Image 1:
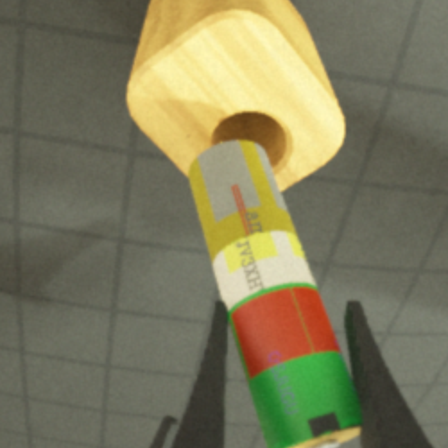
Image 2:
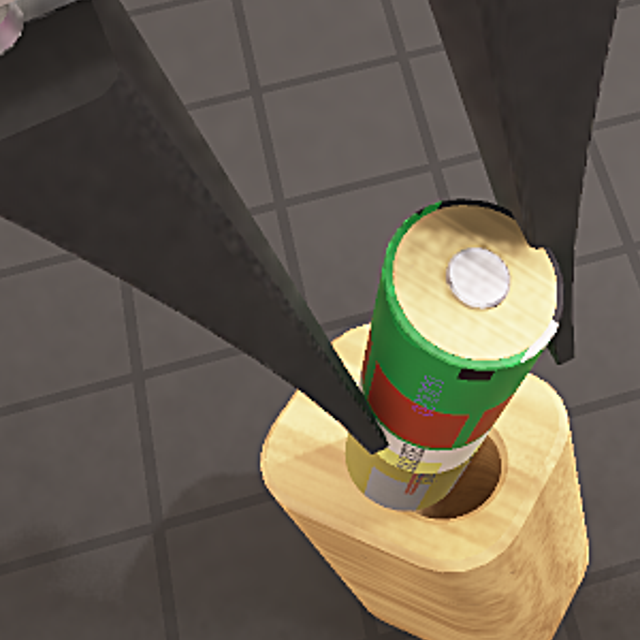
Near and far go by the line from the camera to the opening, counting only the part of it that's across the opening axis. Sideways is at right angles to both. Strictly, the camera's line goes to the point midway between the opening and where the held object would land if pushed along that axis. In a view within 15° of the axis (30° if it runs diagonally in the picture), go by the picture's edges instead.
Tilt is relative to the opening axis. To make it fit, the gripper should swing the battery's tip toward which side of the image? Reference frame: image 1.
Right
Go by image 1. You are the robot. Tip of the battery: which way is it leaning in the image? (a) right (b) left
b
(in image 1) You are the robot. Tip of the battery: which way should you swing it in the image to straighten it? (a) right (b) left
a
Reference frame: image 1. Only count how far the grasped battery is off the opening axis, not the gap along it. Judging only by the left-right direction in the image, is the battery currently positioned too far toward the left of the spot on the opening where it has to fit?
Yes
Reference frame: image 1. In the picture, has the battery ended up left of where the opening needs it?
Yes
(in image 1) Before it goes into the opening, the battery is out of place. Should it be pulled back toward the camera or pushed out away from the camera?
Pushed out
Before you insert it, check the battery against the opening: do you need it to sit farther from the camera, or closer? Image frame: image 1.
Farther
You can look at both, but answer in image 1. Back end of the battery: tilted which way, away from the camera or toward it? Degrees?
Away from the camera, 20.0°
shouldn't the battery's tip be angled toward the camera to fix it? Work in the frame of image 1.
no
